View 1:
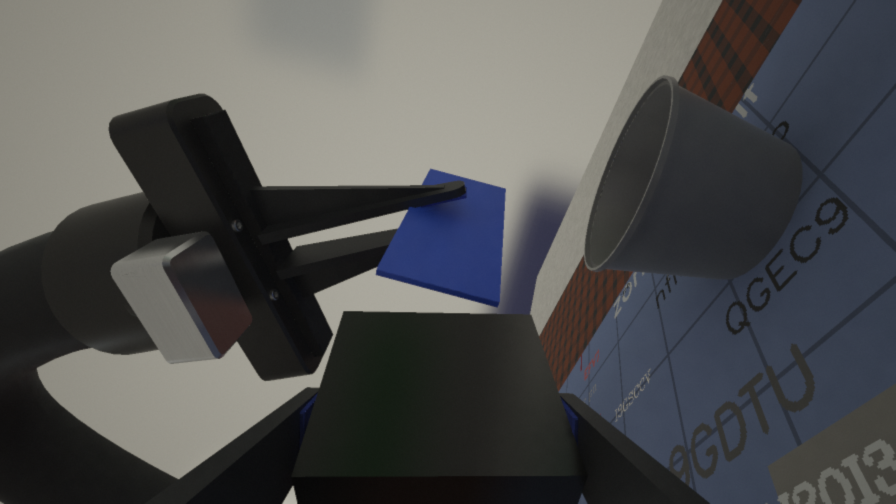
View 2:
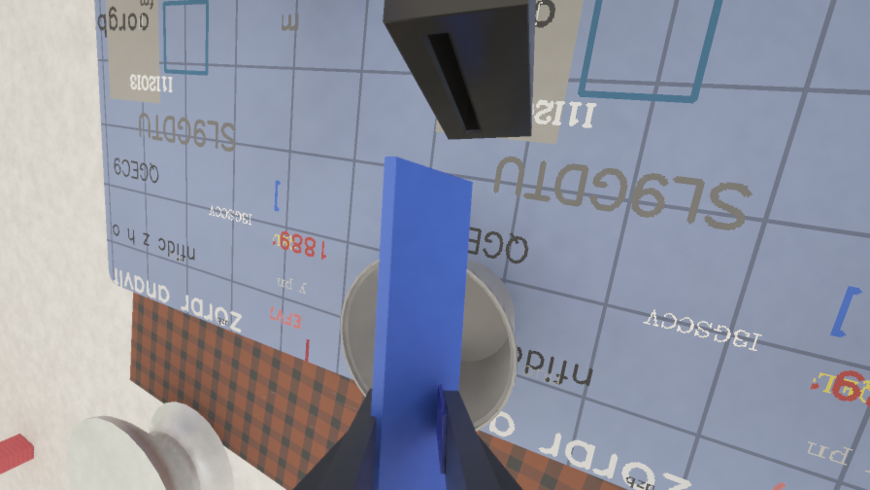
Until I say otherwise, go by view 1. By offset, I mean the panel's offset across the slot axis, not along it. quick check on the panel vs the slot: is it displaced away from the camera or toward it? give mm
toward the camera, 4 mm
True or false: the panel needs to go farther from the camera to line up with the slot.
True
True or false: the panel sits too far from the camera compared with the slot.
False
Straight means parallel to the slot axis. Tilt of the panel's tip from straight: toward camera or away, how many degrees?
Away, 2°
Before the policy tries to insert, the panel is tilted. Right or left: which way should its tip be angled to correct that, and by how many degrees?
Right, 10 degrees
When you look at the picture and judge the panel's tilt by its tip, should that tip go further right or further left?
The tip should go further right.
